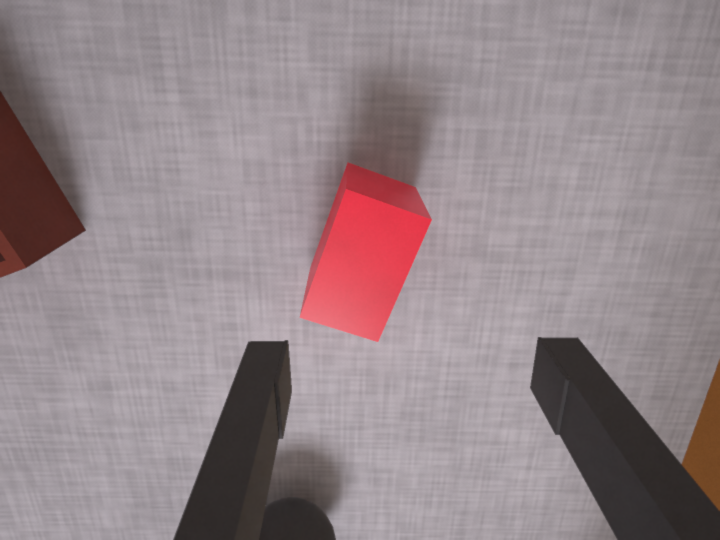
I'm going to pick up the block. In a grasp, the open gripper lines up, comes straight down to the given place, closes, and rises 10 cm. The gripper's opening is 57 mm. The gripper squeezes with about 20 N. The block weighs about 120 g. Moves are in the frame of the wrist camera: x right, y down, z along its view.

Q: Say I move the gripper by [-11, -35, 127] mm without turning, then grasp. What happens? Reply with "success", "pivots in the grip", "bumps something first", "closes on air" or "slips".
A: success

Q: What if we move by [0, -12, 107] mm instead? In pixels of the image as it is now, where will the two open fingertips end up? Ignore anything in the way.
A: [323, 294] and [450, 292]

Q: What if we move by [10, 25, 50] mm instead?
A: [342, 412] and [511, 409]

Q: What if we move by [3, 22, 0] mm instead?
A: [302, 461] and [545, 458]

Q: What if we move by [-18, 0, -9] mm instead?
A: [199, 374] and [463, 371]

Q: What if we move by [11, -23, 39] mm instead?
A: [344, 268] and [525, 266]

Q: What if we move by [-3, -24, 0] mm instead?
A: [278, 262] and [521, 259]

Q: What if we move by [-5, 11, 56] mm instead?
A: [300, 367] and [463, 365]

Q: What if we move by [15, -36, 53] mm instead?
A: [356, 230] and [523, 228]
